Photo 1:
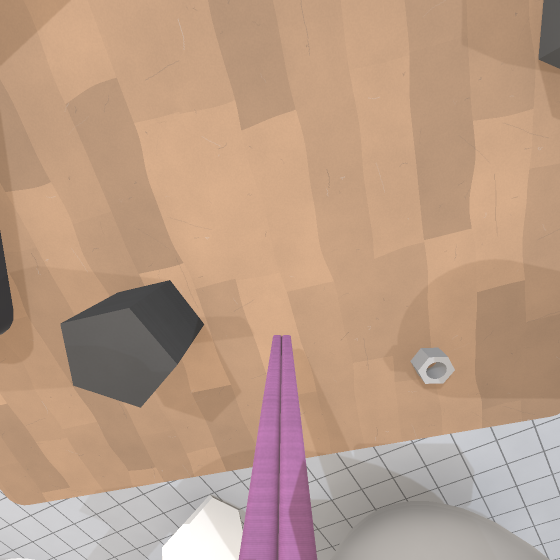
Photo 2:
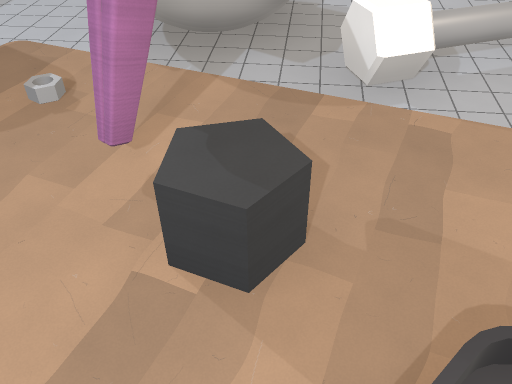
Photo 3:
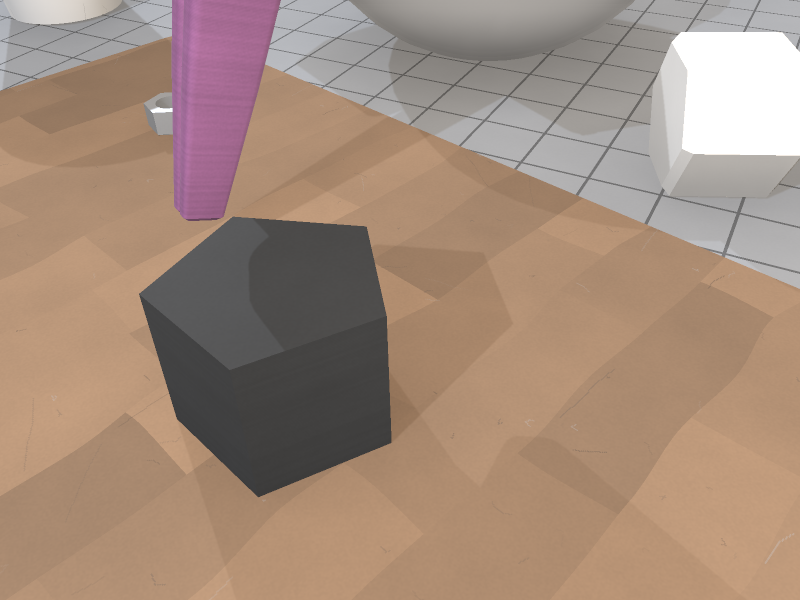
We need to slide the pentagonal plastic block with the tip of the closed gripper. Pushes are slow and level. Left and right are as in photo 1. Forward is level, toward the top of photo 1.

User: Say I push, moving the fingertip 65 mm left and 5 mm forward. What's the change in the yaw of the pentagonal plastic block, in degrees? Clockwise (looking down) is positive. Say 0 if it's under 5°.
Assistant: 0

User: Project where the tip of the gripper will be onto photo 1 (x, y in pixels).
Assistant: (171, 332)

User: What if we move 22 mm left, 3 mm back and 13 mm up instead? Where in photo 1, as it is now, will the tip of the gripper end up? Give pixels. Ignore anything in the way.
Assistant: (241, 358)

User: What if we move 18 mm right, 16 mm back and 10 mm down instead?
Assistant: (310, 355)

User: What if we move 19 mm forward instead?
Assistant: (282, 311)

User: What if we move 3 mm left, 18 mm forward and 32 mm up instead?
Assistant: (273, 343)
